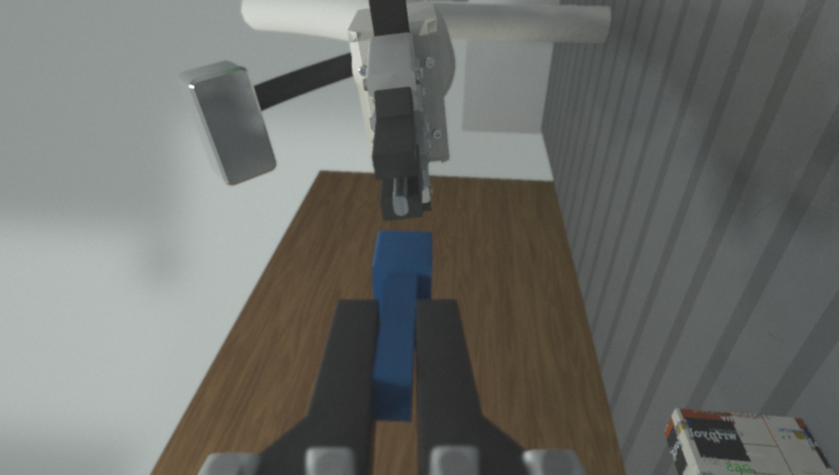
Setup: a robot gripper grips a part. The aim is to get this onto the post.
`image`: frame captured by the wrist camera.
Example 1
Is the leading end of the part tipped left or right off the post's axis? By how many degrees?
Right, 2°
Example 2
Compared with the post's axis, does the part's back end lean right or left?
Left
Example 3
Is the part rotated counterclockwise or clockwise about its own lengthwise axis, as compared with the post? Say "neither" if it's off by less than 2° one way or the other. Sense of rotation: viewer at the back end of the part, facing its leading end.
Clockwise
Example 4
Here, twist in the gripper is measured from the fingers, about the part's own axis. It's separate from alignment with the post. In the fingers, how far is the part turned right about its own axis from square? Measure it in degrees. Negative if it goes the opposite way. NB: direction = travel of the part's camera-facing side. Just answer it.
0
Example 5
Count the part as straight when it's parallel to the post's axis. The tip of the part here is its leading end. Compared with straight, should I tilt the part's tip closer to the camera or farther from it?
Closer to the camera.
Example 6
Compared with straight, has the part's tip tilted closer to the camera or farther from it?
Farther from the camera.
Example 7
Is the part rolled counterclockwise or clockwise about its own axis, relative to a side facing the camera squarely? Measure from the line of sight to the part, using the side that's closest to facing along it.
Counterclockwise
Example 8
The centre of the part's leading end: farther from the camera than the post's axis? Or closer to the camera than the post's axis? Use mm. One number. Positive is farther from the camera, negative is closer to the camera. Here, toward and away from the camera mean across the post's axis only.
-0.6
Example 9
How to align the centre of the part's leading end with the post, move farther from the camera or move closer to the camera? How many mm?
Farther, 0.6 mm
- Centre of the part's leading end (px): [405, 257]
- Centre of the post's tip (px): [400, 206]
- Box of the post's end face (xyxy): [392, 196, 408, 215]
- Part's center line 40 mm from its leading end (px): [395, 372]
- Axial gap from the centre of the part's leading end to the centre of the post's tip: 27.5 mm
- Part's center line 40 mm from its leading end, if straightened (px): [403, 377]
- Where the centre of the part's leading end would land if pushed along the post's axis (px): [406, 204]
